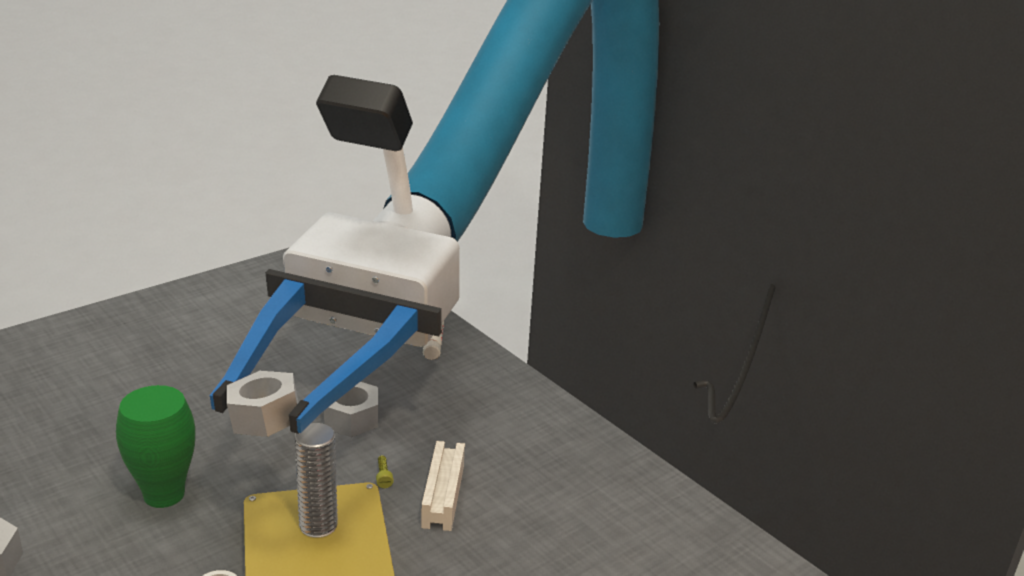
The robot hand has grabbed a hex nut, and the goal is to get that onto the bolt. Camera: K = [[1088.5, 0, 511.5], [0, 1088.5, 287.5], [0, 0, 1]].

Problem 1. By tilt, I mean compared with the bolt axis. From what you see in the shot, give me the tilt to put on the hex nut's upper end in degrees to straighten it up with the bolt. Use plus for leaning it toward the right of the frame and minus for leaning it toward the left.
7°

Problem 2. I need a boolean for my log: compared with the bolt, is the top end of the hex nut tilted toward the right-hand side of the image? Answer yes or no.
no

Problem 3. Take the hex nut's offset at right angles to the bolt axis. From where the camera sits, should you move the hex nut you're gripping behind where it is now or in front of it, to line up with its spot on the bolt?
In front

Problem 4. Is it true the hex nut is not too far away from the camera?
No

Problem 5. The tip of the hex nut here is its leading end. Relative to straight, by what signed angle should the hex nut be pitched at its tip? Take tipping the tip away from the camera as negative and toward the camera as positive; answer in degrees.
-6°

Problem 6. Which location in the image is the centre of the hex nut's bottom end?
[266, 417]

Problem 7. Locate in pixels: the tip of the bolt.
[314, 434]

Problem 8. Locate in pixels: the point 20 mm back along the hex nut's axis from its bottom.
[260, 388]

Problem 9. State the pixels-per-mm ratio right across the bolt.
1.7

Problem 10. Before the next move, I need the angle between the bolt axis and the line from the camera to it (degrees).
53 degrees

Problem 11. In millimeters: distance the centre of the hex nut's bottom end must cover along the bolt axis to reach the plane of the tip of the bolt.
5 mm

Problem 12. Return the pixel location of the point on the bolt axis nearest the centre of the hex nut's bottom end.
[314, 427]

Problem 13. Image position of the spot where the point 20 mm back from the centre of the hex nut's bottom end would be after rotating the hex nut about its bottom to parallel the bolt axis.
[264, 390]

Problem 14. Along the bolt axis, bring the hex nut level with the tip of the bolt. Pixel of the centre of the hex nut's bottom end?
[267, 424]
